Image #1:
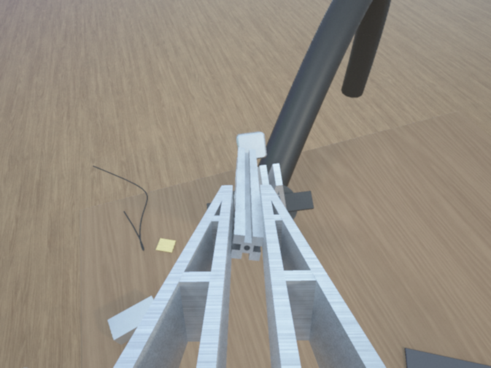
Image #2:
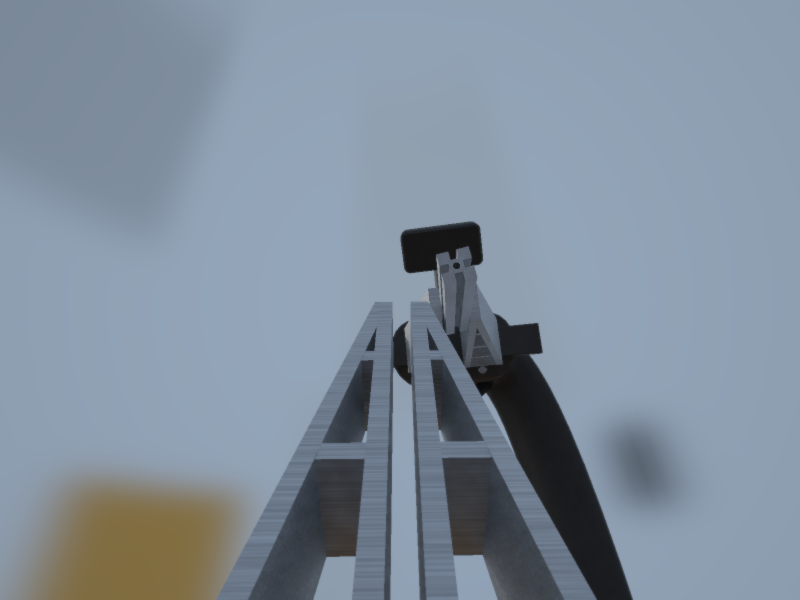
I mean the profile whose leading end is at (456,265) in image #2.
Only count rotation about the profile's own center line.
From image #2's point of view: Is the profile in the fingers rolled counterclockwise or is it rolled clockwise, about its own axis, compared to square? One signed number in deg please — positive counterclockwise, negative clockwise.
8.5

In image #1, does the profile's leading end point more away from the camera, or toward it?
Away

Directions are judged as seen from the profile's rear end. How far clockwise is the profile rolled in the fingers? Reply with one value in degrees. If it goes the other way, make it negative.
8.5
